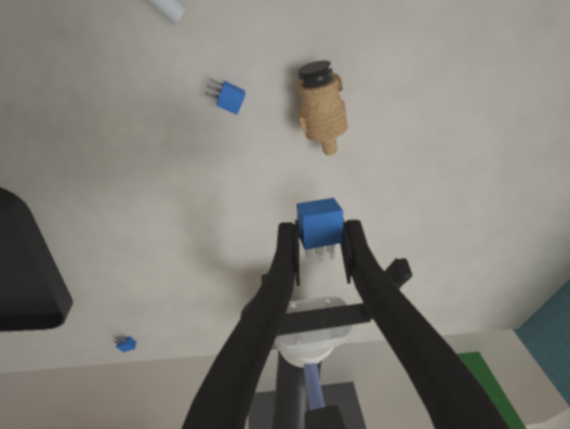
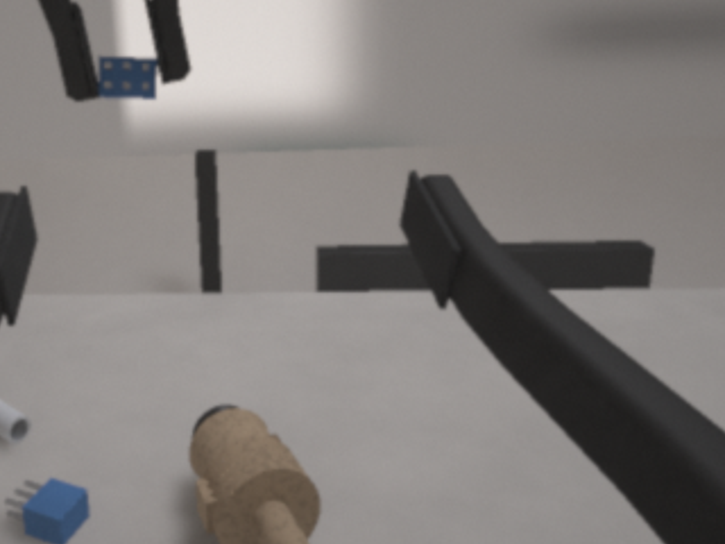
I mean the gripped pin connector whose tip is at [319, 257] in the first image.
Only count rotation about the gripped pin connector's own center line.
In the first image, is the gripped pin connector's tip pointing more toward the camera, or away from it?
away
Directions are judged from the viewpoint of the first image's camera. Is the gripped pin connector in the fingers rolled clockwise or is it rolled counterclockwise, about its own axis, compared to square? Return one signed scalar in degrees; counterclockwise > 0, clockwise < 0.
13
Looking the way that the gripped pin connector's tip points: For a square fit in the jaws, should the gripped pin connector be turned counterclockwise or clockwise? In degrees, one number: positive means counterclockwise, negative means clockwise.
-13
